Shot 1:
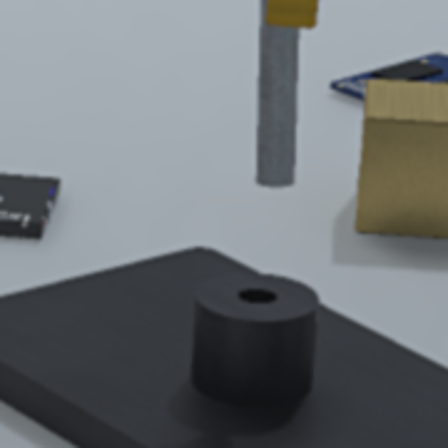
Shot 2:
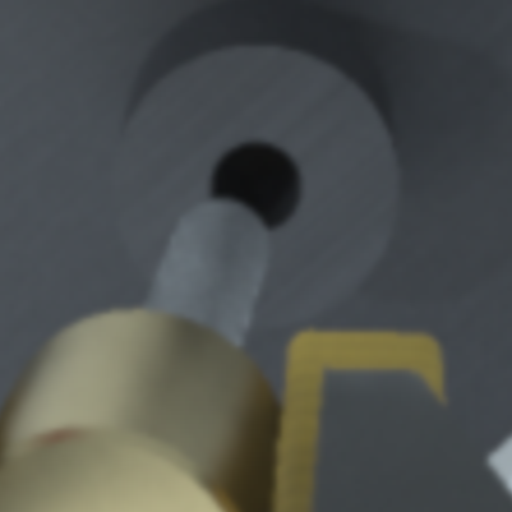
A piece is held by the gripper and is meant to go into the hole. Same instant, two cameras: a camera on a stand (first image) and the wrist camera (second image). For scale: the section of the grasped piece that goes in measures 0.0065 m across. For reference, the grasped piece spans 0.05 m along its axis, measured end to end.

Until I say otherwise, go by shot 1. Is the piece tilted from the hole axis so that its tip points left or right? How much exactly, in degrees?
2° right
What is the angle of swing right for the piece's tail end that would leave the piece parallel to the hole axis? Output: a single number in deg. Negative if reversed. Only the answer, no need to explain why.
2
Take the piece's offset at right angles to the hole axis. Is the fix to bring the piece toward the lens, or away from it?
Toward the lens, 2 mm.
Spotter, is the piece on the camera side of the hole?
No
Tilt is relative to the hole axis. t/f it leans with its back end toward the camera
false
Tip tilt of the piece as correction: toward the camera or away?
As correction, the tip should be tilted 6° away from the camera.
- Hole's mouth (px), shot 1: [257, 296]
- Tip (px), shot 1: [275, 182]
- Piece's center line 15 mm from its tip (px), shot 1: [277, 92]
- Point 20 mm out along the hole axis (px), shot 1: [265, 183]
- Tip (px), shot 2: [221, 247]
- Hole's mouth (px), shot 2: [255, 187]
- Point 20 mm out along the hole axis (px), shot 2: [251, 273]
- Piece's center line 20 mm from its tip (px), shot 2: [178, 362]
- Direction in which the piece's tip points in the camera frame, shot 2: [0.10, -0.10, 0.99]
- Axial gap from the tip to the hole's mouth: 20 mm
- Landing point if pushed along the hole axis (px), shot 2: [228, 165]
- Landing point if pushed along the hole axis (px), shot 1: [267, 292]
